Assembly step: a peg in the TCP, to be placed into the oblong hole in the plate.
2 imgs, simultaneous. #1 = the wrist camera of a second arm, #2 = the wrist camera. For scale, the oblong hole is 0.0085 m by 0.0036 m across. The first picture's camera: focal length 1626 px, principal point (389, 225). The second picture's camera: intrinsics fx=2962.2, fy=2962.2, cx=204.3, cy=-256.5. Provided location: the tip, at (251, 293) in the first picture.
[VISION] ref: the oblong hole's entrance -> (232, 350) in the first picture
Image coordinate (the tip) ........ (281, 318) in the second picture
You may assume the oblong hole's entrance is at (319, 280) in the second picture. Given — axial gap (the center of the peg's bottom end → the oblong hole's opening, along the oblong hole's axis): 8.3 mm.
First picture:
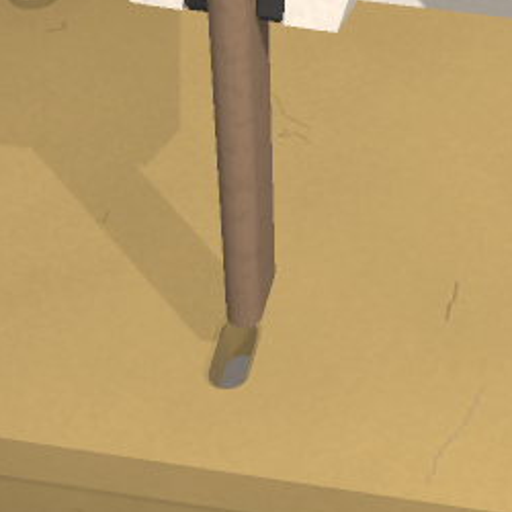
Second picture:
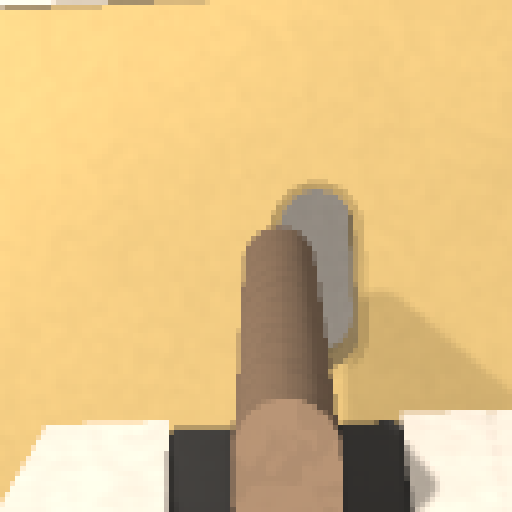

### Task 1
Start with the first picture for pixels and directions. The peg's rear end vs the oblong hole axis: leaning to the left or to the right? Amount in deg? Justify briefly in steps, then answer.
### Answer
Tip at (251, 293)
30 mm back along its center line: (240, 48)
If it were straight, that would be at (230, 46)
The difference has a component of 9.4 px to the right
At about 12.85 px/mm, that's 9.4 / 12.85 = 0.7 mm
Its rear end leans asin(0.7 / 30) = 1° that way, so its tip points to the left
Answer: 1° right
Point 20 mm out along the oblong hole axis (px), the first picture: (218, 207)
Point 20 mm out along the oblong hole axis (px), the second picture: (341, 345)
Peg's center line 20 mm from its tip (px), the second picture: (284, 395)
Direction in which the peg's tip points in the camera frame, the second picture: [0.02, 0.05, 1.00]
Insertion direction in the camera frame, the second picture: [-0.01, 0.05, 1.00]
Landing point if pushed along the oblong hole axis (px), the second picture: (276, 293)
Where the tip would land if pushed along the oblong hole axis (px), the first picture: (255, 349)
